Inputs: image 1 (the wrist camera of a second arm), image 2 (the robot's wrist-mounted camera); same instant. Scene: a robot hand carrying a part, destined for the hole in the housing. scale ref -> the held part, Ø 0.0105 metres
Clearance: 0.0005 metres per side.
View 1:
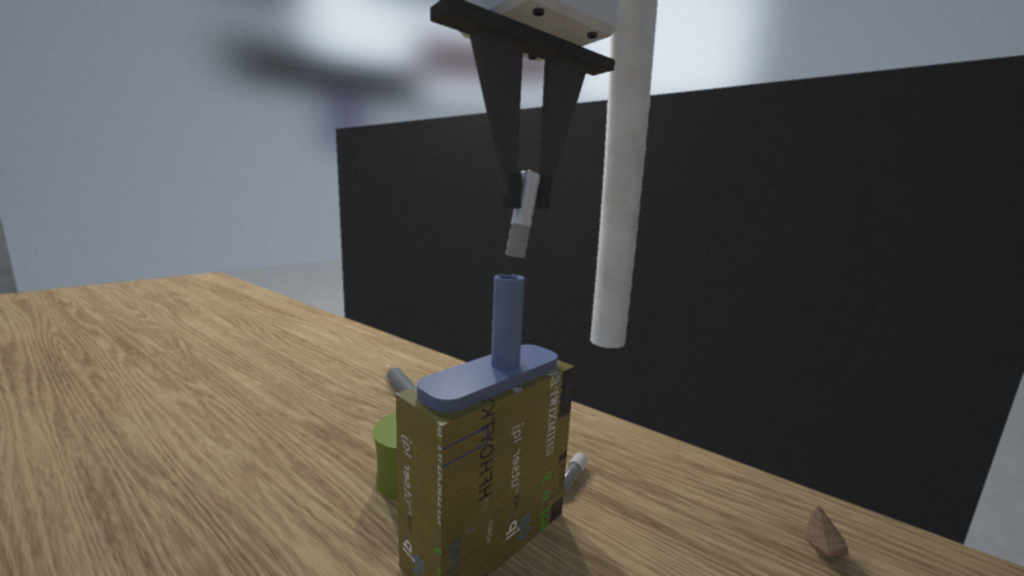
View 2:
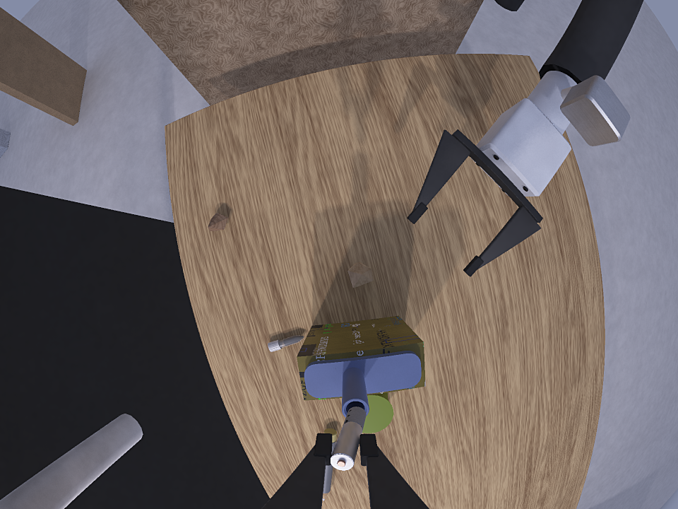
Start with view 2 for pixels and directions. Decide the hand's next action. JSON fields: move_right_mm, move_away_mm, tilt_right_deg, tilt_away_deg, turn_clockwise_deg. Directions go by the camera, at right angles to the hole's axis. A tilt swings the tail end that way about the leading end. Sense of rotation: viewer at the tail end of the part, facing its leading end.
{"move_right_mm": -0.6, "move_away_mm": 4.1, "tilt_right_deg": 10, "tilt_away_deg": 1, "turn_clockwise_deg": 0}
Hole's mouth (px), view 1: [509, 277]
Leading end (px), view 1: [514, 256]
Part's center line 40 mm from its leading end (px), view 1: [529, 181]
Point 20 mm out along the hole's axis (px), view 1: [511, 240]
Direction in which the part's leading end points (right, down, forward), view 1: [-0.19, 0.98, 0.10]
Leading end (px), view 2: [357, 414]
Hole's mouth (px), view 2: [355, 409]
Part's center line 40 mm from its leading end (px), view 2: [343, 457]
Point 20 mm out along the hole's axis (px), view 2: [356, 427]
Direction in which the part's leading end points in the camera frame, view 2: [0.20, 0.02, 0.98]
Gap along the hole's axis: 12.0 mm
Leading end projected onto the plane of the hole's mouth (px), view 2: [356, 404]
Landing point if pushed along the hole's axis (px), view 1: [513, 278]

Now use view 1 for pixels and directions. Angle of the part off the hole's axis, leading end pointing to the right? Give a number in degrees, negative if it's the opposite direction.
-8

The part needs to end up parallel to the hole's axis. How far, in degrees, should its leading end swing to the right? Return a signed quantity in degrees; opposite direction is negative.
8
